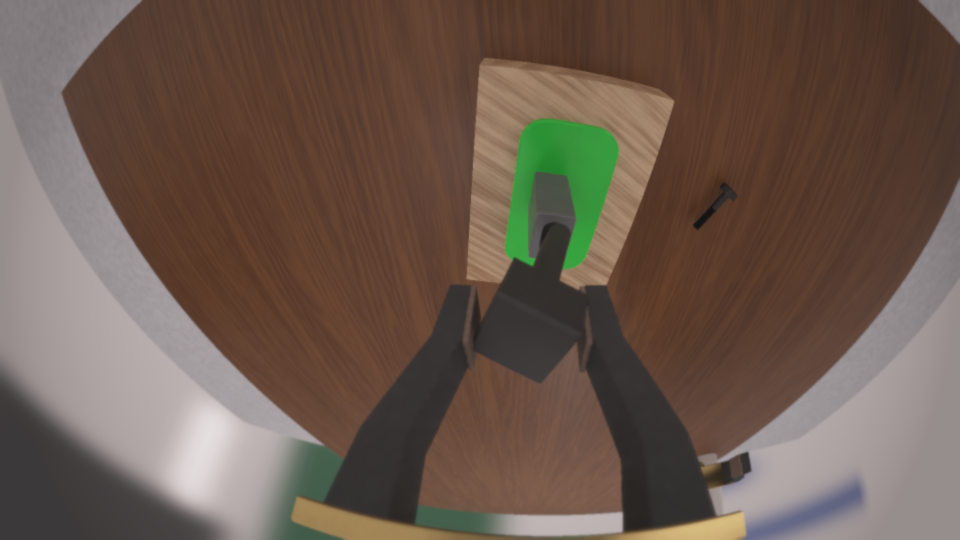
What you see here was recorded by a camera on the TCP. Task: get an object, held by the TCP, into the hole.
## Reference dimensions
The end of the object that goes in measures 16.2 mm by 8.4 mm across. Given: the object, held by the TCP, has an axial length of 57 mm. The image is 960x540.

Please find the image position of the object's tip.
(555,241)

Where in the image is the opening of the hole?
(551,238)

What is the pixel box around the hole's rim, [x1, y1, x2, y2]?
[538, 222, 564, 254]

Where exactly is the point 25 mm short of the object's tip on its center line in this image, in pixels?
(543,276)

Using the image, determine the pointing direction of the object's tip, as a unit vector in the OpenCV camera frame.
[0.33, -0.51, 0.79]

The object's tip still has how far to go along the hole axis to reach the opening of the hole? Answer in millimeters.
8.0 mm

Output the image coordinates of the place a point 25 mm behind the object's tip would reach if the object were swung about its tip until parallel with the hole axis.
(559,290)

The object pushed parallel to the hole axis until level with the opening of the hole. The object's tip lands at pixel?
(553,229)

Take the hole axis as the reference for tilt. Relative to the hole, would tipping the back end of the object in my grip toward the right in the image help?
Yes

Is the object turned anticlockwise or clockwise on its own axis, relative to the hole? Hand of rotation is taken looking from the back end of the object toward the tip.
clockwise

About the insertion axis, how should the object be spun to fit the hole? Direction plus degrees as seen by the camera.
CCW 14°

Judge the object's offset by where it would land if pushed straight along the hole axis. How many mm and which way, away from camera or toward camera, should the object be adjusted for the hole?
4.8 mm away from the camera.

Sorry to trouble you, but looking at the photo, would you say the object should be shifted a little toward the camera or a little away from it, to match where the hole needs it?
away

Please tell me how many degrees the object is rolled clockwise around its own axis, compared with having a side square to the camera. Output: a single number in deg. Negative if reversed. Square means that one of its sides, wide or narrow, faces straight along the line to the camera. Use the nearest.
10

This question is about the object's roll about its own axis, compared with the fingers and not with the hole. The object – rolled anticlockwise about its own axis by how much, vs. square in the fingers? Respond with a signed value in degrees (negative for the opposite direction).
-24

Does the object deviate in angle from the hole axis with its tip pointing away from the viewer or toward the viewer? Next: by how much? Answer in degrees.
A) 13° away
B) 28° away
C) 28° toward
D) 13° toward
A

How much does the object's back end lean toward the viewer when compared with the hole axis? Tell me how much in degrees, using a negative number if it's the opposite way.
13
